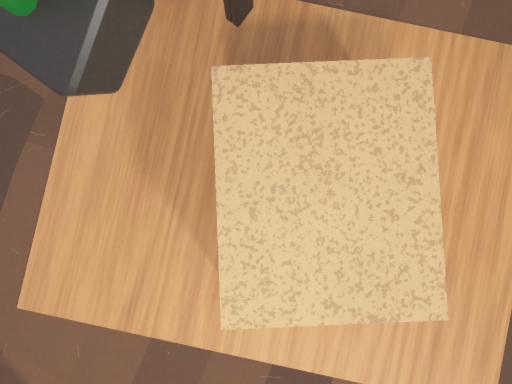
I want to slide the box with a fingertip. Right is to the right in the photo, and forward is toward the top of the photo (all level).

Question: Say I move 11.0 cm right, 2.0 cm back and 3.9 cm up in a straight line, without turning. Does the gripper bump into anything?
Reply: No.
